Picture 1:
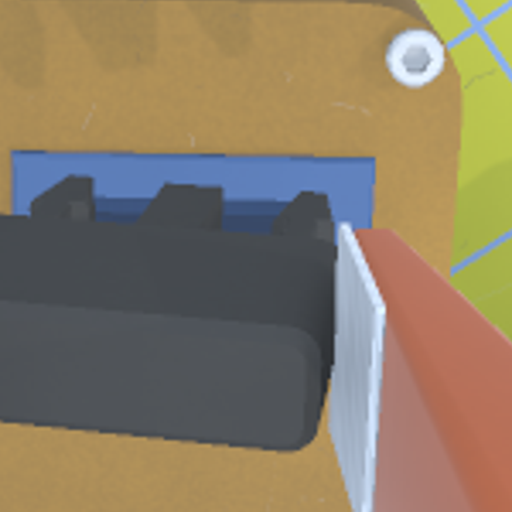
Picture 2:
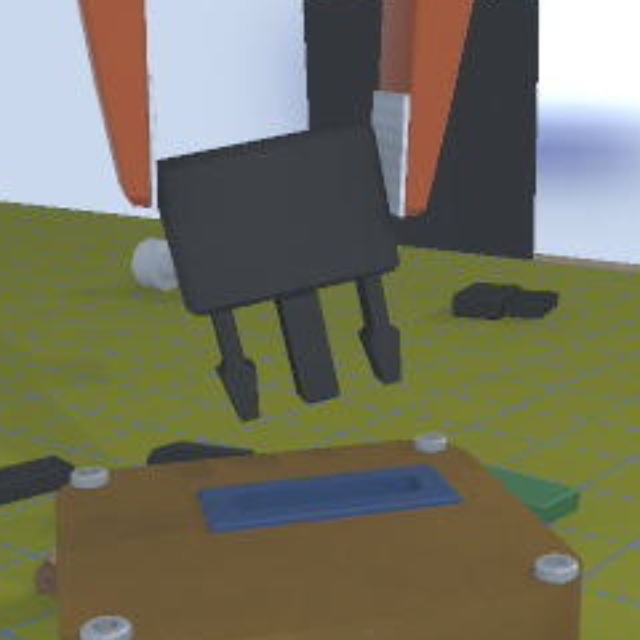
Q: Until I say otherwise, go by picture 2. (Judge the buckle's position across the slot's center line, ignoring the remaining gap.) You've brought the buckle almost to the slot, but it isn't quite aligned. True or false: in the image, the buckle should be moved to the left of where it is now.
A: False
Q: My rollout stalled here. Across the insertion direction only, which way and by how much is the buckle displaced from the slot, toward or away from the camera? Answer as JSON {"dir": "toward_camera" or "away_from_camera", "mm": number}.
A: {"dir": "away_from_camera", "mm": 6.5}
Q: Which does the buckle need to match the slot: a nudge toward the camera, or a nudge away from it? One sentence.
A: It needs a nudge toward the camera.
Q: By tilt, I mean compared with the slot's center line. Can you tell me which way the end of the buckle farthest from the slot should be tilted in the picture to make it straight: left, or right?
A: Right
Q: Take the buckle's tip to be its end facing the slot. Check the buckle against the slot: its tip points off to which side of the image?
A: Right
